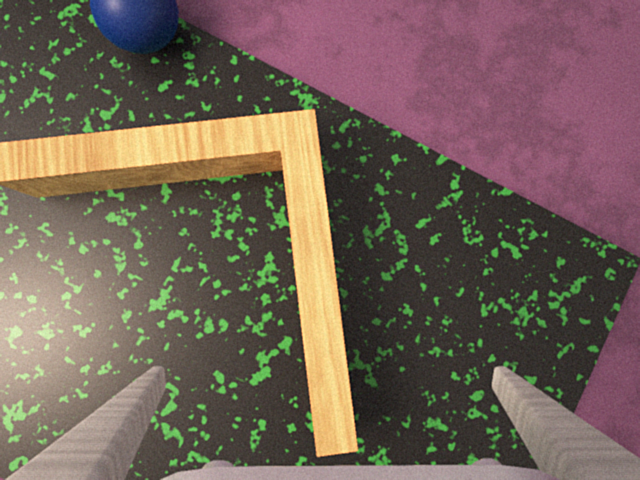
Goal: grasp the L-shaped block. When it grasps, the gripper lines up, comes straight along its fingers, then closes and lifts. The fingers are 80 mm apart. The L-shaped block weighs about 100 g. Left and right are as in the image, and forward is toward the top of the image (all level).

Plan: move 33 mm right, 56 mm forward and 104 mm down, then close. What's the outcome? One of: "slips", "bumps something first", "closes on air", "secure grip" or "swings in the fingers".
bumps something first
